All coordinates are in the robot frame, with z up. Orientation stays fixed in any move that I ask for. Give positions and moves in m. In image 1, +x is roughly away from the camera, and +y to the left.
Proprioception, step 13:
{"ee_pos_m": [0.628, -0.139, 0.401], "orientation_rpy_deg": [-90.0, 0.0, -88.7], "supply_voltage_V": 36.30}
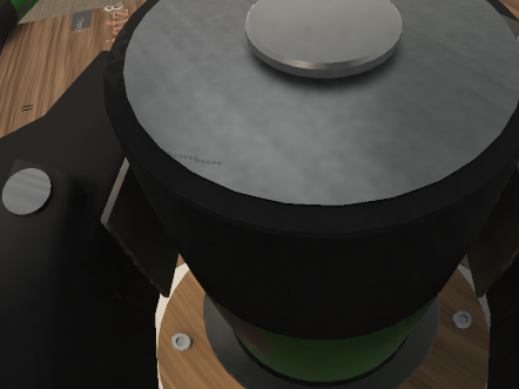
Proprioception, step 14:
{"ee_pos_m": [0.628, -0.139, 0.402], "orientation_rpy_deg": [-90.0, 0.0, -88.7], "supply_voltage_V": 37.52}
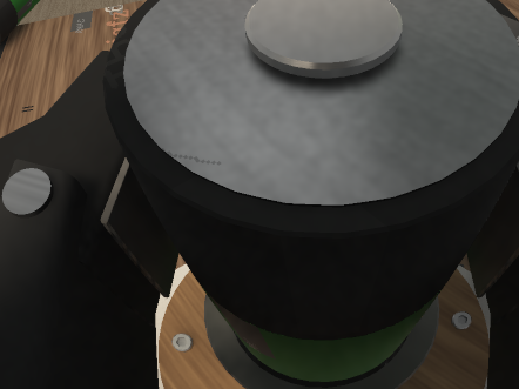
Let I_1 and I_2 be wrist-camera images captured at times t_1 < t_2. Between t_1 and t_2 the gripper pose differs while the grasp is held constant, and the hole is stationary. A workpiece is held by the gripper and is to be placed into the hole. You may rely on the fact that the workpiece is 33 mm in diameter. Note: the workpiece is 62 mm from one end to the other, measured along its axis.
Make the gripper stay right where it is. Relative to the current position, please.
[0.000, 0.000, 0.000]
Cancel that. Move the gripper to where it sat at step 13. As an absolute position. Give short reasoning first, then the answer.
Now at [0.628, -0.139, 0.402]
Move by [0.000, 0.000, -0.001]
x: 0.628 + 0.000 = 0.628
y: -0.139 + 0.000 = -0.139
z: 0.402 - 0.001 = 0.401
So: [0.628, -0.139, 0.401]
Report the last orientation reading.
[-90.0, 0.0, -88.7]
